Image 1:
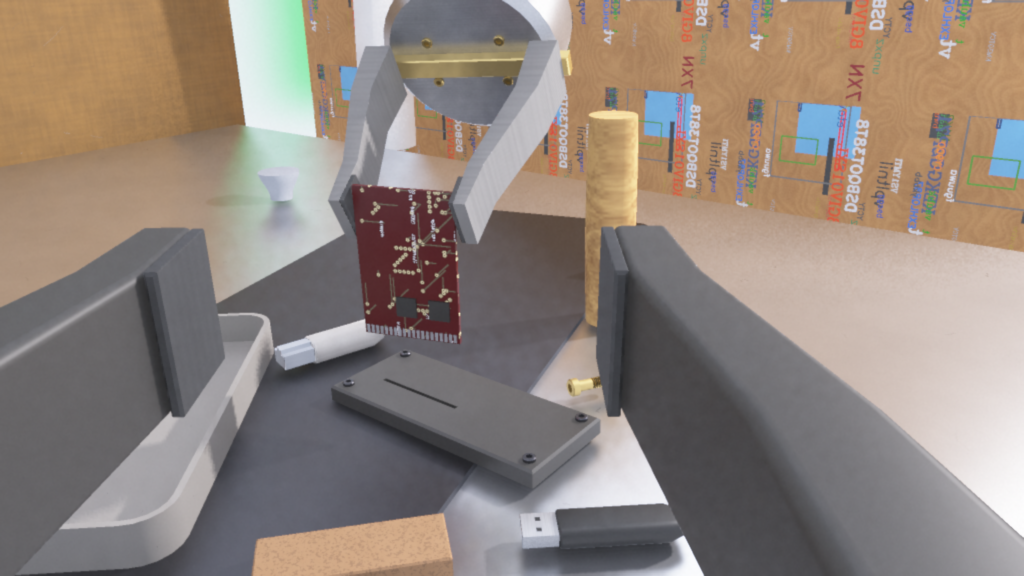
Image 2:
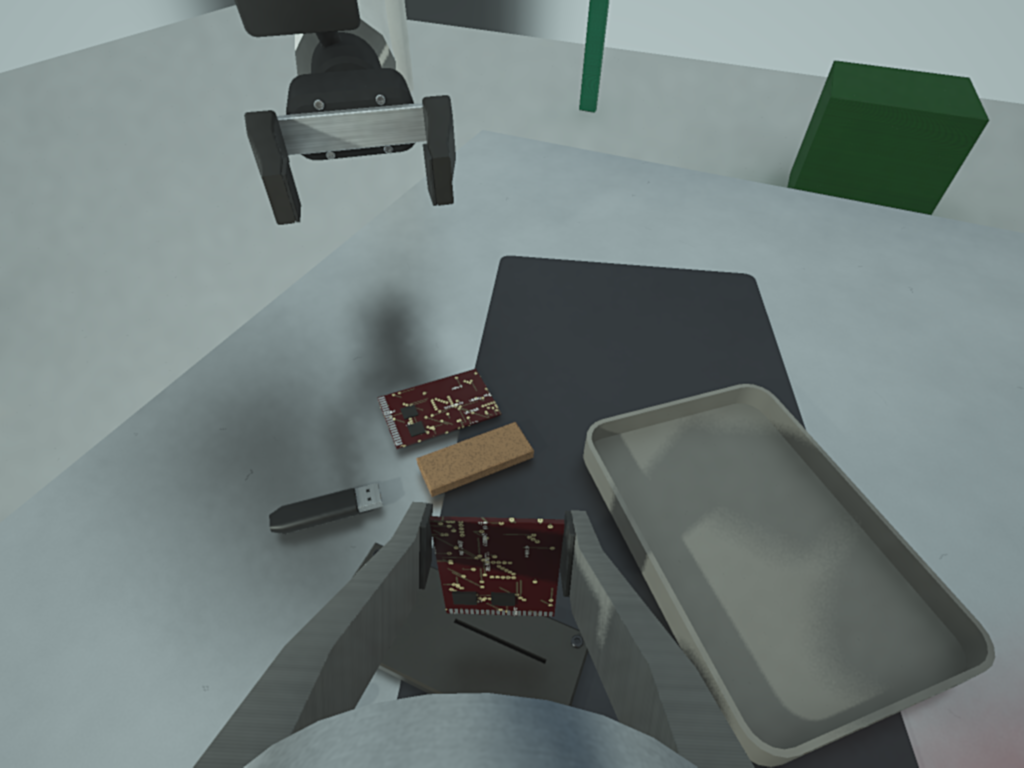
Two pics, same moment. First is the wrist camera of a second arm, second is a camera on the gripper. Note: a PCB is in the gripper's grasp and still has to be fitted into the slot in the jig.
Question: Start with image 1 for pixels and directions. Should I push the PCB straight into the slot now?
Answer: No. Tilt the PCB's tail end 3 degrees further from the camera, pivoting on its tip. Roll it 21 degrees clockwise, as seen from its tail end. Move the PCB 1 mm to the right and 1 mm further from the camera. Then slide it straight in.
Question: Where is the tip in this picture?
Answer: (413, 337)
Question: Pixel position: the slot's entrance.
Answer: (419, 392)
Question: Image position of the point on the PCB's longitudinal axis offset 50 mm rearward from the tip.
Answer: (404, 222)
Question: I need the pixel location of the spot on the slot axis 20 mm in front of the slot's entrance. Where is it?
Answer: (416, 350)
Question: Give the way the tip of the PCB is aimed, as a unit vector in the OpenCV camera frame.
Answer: [0.02, 0.91, 0.41]
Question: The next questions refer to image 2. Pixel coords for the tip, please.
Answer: (500, 613)
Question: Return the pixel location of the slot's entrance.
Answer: (499, 640)
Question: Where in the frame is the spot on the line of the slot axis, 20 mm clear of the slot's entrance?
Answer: (499, 622)
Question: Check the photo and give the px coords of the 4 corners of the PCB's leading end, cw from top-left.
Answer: (447, 609), (553, 612), (553, 616), (447, 613)
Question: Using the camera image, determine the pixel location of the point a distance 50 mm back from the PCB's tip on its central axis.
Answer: (497, 543)
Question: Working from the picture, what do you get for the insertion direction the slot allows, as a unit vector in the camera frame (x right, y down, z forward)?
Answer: [-0.01, 0.70, 0.72]
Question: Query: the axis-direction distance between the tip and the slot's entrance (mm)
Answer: 26 mm
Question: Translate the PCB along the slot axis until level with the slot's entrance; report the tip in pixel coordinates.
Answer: (500, 638)
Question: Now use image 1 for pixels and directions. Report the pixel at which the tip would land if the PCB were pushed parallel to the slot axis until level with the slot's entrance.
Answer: (417, 393)
